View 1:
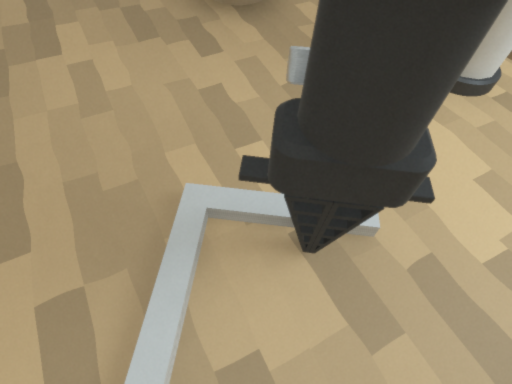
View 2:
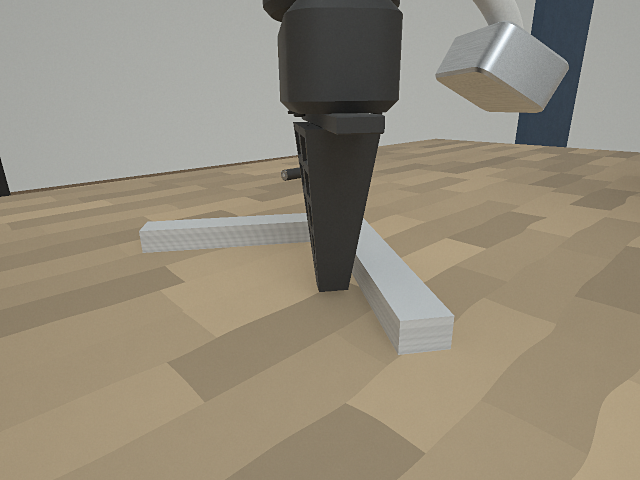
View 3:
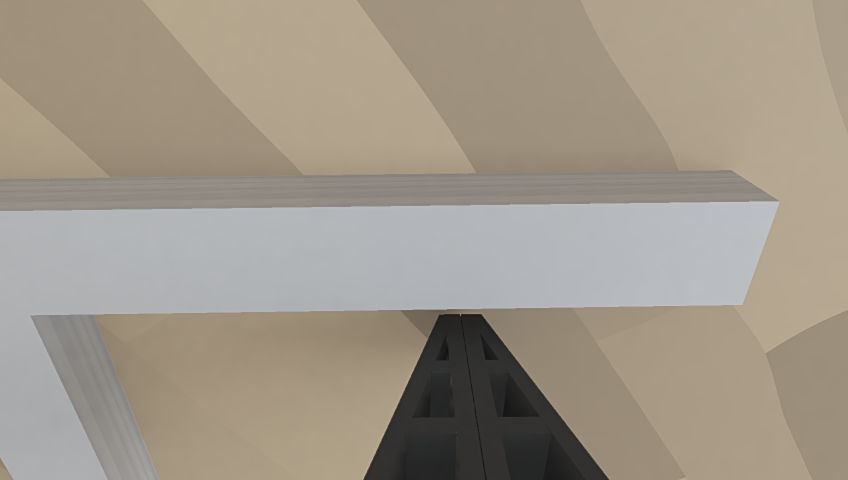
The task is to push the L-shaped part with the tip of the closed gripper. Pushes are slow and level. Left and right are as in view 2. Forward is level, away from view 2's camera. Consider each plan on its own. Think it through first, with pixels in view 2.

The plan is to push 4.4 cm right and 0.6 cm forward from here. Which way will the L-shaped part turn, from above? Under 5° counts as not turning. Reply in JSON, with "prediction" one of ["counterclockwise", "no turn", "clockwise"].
Center of mass: (305, 245)
Path: (332, 286) to (412, 280)
Looking along the push, its line passes 5.9 cm right of the center of mass.
Pushing on the right turns it counterclockwise.
Answer: {"prediction": "counterclockwise"}

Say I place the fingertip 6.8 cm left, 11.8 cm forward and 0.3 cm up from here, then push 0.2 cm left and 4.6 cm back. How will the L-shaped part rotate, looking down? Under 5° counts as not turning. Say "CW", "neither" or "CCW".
Center of mass: (305, 245)
Path: (243, 219) to (228, 238)
Looking along the push, its line passes 5.5 cm right of the center of mass.
Pushing on the right turns it counterclockwise.
Answer: CCW

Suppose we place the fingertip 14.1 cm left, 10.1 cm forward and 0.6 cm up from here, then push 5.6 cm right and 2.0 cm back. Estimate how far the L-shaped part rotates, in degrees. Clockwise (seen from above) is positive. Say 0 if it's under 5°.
Center of mass: (305, 245)
Path: (143, 223) to (210, 230)
Looking along the push, its line passes 0.1 cm right of the center of mass.
The fingertip meets that side 61° from head-on, so it slides along it, and the force ends up right of the center of mass.
That turns it counterclockwise.
Answer: -10

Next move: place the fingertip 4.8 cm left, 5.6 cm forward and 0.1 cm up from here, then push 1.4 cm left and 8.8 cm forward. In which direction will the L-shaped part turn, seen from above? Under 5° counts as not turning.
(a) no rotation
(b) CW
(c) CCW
Center of mass: (305, 245)
Path: (256, 248) to (256, 213)
Looking along the push, its line passes 3.2 cm left of the center of mass.
Pushing on the left turns it clockwise.
Answer: b

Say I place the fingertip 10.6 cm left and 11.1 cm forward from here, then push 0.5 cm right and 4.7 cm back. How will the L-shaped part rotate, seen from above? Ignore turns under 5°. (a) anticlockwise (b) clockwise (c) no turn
Center of mass: (305, 245)
Path: (195, 226) to (181, 247)
Looking along the push, its line passes 8.4 cm right of the center of mass.
Pushing on the right turns it counterclockwise.
Answer: a
